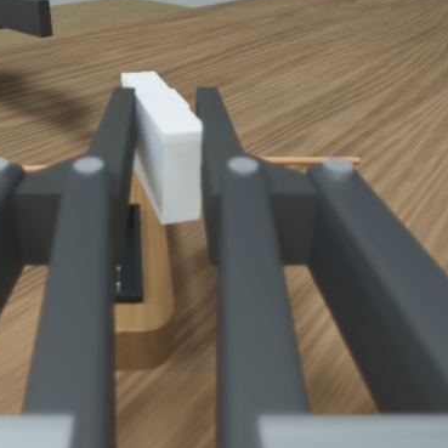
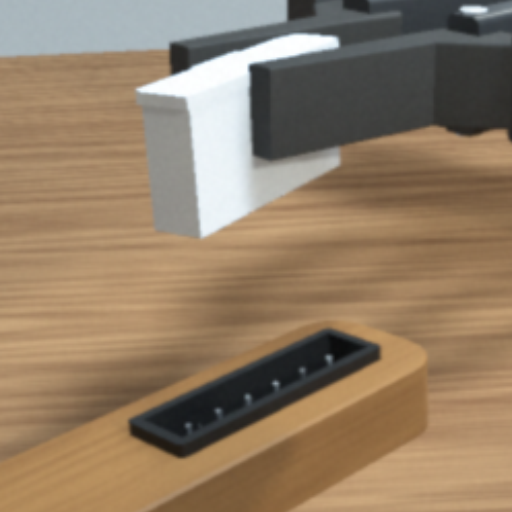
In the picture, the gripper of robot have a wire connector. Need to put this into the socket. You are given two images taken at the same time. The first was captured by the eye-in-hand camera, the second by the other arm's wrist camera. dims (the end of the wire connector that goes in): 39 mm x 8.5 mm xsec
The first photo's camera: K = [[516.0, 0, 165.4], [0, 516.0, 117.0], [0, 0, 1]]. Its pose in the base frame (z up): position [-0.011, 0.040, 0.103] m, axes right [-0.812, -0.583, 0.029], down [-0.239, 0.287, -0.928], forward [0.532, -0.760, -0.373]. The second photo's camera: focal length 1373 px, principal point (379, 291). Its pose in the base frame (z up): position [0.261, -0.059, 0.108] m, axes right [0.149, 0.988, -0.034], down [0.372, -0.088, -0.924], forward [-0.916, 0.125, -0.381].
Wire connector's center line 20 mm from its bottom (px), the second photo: (244, 71)
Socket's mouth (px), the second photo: (260, 381)
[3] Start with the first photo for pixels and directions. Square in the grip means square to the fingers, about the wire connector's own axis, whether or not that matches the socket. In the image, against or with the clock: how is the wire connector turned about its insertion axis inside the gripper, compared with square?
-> against the clock
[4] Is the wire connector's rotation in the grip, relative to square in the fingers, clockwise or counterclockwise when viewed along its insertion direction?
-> Counterclockwise
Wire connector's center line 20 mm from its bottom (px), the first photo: (158, 103)
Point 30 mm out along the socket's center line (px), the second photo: (247, 198)
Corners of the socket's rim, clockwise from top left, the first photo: (106, 206), (134, 206), (136, 291), (99, 292)
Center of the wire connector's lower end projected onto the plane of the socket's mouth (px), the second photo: (264, 345)
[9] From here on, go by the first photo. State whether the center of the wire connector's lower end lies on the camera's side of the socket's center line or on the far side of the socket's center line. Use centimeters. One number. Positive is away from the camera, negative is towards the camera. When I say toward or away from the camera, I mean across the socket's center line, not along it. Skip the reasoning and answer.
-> -1.0
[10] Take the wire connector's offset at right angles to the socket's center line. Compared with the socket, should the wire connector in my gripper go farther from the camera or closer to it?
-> It should go farther from the camera.
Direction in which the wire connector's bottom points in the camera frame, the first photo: [-0.03, 0.93, 0.37]
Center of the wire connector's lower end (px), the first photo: (156, 179)
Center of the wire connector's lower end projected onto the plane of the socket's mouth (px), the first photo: (154, 265)
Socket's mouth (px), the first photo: (119, 243)
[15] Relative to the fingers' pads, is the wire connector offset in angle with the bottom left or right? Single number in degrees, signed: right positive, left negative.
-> -2
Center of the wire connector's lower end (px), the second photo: (253, 197)
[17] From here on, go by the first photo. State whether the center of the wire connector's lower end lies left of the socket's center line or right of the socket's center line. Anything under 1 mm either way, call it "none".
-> Right
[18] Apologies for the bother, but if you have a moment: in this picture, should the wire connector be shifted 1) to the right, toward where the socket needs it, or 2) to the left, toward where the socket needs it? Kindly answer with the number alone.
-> 2
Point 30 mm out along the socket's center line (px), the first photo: (118, 147)
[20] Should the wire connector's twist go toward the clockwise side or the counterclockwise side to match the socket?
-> clockwise
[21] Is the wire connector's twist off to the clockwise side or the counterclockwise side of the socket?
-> counterclockwise
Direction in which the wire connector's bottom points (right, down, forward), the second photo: [0.03, 0.92, 0.38]
